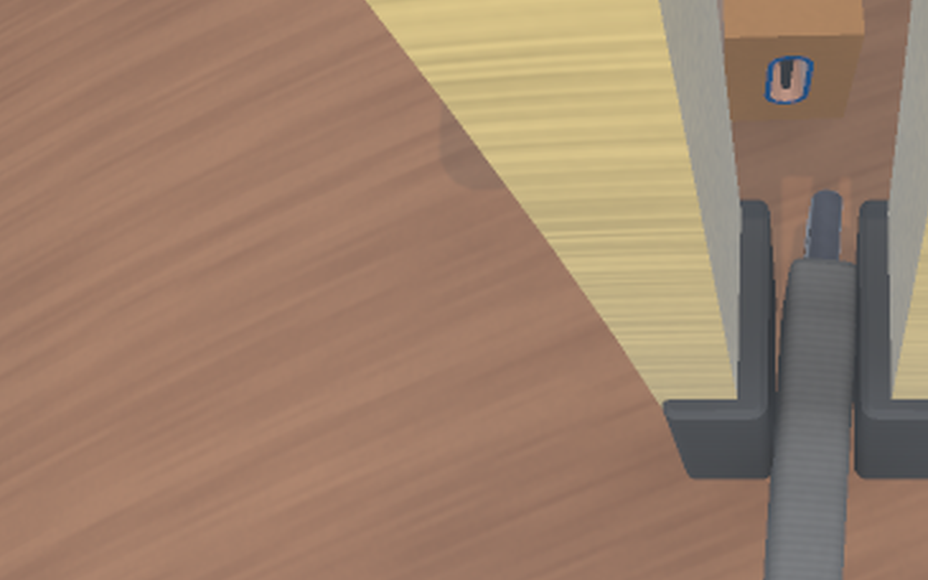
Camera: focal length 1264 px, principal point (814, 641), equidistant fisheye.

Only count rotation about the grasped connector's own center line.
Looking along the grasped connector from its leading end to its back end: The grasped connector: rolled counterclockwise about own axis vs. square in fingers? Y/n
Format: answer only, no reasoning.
yes
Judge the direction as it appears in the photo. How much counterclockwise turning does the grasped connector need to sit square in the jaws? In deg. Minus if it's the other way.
5
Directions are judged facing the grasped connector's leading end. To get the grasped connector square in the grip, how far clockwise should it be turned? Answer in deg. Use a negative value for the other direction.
5
